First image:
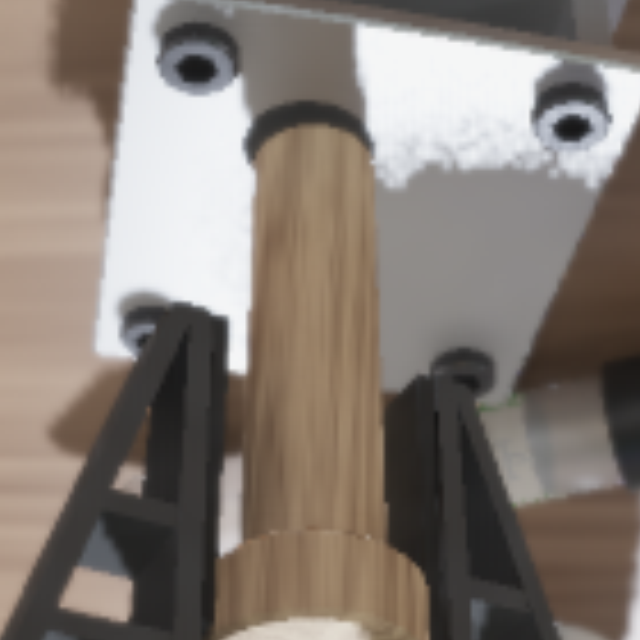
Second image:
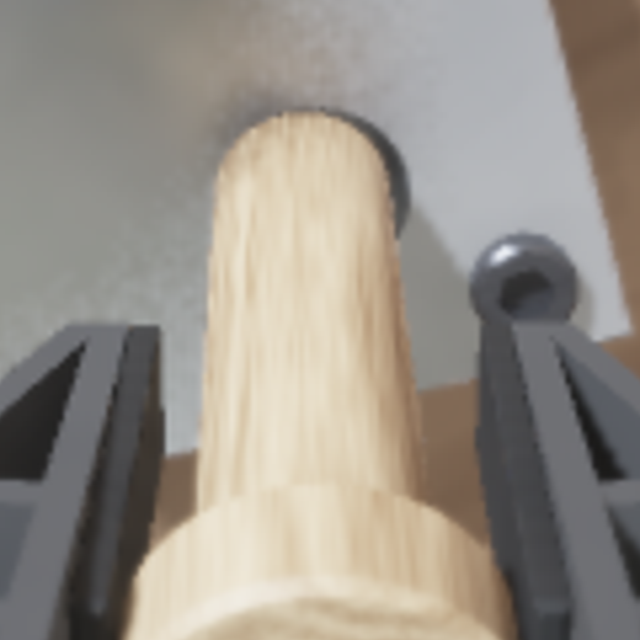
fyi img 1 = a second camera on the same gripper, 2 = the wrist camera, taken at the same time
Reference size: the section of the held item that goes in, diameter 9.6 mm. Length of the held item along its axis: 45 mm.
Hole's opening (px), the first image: [308, 148]
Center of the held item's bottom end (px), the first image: [313, 170]
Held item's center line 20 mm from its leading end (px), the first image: [313, 361]
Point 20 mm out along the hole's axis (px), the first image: [298, 347]
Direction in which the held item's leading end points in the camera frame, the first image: [0.00, -0.77, 0.63]
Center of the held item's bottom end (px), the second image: [302, 192]
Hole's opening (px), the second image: [317, 196]
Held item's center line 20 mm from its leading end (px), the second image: [308, 377]
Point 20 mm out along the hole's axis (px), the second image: [327, 352]
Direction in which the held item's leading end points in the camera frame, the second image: [-0.02, -0.29, 0.96]
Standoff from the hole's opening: 1 mm
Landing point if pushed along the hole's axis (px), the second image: [302, 184]
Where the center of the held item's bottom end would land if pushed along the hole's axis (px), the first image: [314, 158]
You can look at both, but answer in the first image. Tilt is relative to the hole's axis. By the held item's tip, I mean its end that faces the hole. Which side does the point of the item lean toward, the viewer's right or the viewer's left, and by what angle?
The viewer's left, 2°
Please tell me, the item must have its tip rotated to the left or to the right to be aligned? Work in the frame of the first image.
To the right.
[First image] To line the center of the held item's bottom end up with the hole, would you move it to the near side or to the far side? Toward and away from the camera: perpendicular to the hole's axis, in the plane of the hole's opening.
Near side
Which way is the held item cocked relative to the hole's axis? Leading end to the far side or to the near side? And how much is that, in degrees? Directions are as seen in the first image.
Far side, 3 deg
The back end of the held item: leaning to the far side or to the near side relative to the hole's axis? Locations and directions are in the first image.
Near side
